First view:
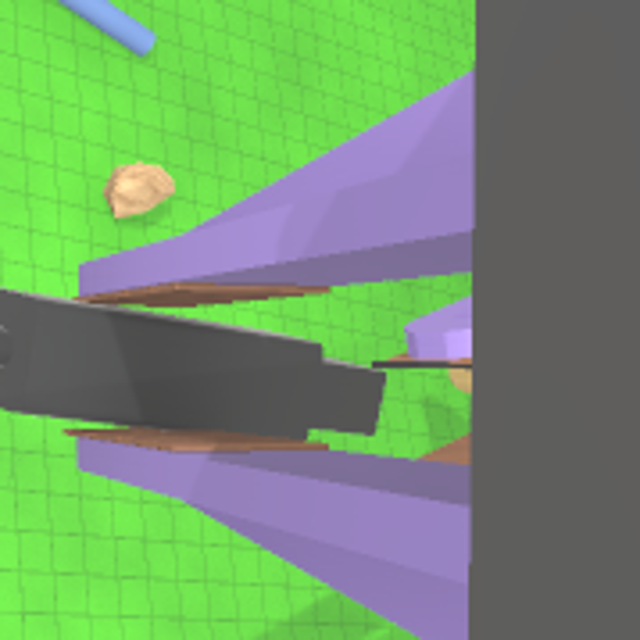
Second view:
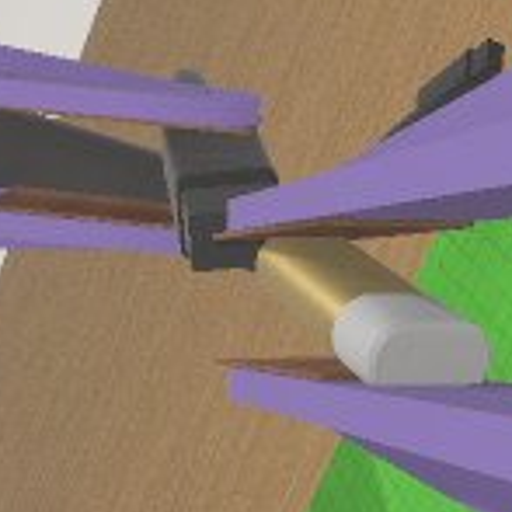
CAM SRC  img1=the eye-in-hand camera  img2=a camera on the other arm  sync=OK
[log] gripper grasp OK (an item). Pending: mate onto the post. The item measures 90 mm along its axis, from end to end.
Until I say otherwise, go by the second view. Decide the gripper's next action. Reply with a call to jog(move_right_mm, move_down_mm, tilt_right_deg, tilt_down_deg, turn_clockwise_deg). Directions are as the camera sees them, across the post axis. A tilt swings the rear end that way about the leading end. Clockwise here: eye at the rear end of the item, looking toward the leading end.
jog(0.4, -3.9, -10, 6, -9)
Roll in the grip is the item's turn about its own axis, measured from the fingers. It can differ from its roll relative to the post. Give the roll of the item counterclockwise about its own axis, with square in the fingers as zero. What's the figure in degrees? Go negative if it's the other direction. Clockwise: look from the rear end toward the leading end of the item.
-9
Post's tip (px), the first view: (388, 365)
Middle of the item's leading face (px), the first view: (350, 395)
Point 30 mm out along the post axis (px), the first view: (223, 363)
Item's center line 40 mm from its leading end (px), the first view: (78, 358)
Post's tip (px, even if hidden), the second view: (256, 224)
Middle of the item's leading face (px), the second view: (237, 240)
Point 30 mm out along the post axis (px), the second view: (198, 178)
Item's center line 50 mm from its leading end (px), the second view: (204, 137)
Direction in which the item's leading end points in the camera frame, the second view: [0.10, 0.38, -0.92]
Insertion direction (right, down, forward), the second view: [0.27, 0.28, -0.92]
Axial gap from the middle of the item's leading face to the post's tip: 7.6 mm
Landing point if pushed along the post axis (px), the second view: (253, 254)
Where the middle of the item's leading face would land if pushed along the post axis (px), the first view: (388, 395)
